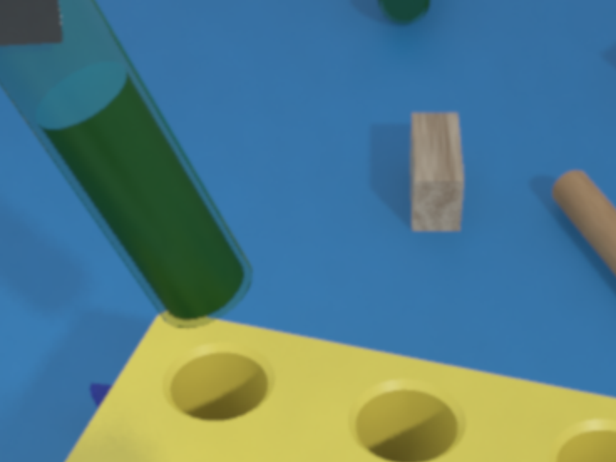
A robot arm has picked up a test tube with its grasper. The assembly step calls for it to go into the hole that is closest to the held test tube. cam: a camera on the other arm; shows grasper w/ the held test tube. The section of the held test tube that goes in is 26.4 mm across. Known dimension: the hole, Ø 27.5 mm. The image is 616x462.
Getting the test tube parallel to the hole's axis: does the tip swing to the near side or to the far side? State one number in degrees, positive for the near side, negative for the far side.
0
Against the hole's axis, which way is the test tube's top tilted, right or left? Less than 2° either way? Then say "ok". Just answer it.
Left
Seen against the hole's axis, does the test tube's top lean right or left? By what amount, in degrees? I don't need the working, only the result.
Left, 21°
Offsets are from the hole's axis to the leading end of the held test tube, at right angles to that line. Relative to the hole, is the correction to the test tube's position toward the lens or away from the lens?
Away from the lens
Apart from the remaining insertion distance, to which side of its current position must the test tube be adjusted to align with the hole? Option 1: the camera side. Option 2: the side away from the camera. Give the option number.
2
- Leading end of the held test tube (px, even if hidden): (207, 292)
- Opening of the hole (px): (218, 380)
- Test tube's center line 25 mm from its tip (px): (161, 221)
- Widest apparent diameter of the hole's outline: 99 px
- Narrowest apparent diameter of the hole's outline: 68 px
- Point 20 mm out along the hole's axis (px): (212, 326)
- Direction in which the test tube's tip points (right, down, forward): [0.37, 0.63, 0.68]
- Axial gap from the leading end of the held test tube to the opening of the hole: 35 mm
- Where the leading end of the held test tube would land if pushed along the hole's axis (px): (218, 389)
